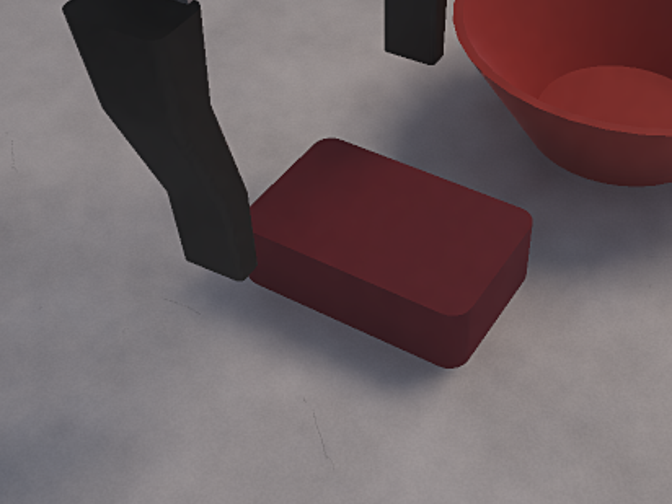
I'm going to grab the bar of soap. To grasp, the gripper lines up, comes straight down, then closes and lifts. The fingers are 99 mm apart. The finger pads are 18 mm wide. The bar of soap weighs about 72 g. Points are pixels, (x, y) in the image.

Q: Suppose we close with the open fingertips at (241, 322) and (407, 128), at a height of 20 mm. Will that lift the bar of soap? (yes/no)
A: yes
